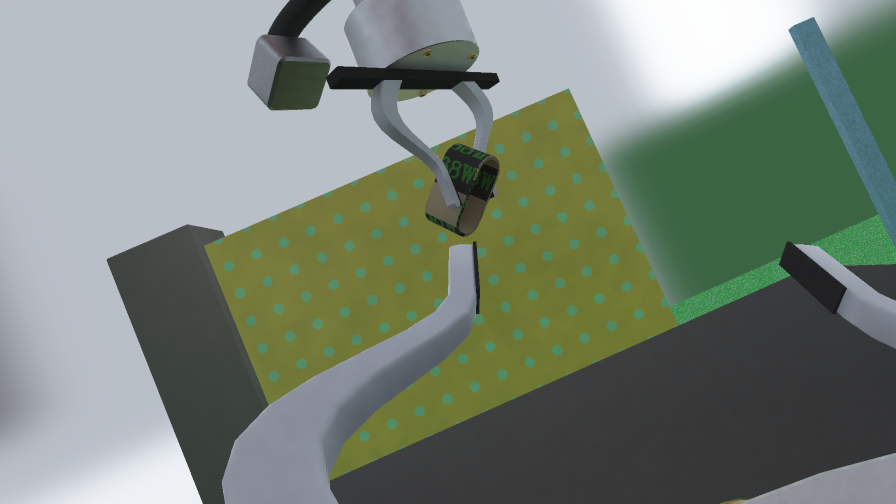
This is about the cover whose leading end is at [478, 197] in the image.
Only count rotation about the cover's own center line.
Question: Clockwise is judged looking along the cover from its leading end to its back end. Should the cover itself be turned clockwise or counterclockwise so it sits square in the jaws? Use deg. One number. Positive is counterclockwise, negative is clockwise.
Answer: 19
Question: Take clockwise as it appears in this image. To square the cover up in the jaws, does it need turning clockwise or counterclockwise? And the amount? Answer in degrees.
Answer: counterclockwise, 19°
